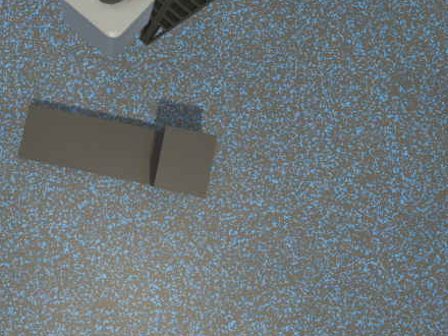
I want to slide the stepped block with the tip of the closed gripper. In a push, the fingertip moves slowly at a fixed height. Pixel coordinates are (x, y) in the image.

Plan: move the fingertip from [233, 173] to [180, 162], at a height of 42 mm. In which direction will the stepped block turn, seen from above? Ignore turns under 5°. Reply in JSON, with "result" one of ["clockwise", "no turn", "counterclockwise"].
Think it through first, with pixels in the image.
In the image, it goes mostly left.
The center of mass is at [138, 154].
The push's line passes through the center of mass.
Pushing left, through the center of mass, slides it with almost no turn.
Answer: {"result": "no turn"}
